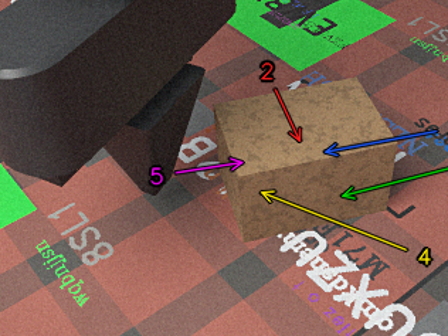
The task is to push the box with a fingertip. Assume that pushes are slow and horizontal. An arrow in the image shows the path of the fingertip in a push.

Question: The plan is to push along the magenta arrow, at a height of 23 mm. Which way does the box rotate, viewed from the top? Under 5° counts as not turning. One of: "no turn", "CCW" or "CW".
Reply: no turn
